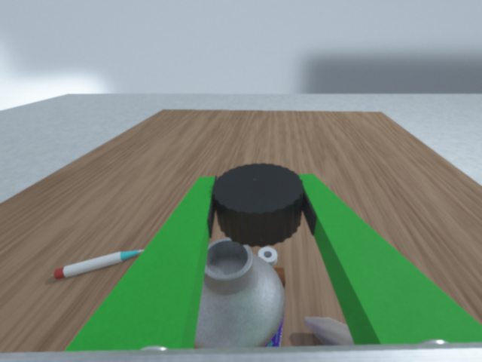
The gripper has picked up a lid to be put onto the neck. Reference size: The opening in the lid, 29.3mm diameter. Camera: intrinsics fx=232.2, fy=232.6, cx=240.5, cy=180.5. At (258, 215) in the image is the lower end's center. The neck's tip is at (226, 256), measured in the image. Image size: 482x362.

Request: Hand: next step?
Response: Tilt the lid's top 3 degrees to the right, pivoting on its lower end. Move the lid 16 mm to the left and 13 mm further from the camera. Then guide it straight on.
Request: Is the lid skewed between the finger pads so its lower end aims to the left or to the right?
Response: Right
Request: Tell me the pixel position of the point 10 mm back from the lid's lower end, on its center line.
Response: (257, 195)
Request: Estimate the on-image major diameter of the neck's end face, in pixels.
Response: 51 px
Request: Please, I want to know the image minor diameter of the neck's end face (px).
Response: 40 px
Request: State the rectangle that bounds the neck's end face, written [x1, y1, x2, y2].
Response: [201, 238, 251, 278]
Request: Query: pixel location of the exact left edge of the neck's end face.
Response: (201, 257)
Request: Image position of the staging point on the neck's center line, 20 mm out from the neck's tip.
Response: (224, 228)
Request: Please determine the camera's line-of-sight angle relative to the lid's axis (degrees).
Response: 50 degrees
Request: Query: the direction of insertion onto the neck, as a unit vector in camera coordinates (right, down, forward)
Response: [0.03, 0.86, 0.52]
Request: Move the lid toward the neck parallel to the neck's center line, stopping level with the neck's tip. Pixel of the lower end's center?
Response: (258, 276)
